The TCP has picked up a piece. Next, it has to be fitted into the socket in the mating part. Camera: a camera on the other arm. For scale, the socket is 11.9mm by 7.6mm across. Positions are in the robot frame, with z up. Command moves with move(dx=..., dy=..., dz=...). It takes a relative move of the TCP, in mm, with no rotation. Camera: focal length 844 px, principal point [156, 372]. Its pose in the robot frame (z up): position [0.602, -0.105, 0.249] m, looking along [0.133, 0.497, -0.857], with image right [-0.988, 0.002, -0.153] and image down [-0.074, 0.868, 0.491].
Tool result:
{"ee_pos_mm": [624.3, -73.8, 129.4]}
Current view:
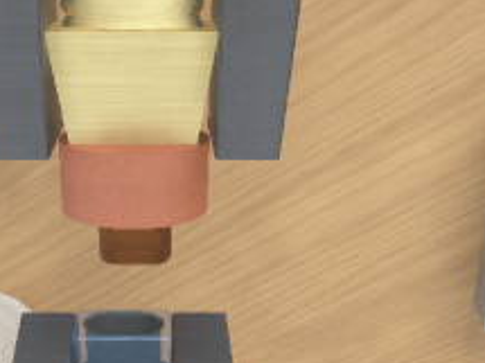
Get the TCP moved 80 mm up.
move(dx=0.0, dy=0.0, dz=80.0)
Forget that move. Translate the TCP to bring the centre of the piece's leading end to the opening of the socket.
move(dx=1.5, dy=9.7, dz=3.4)
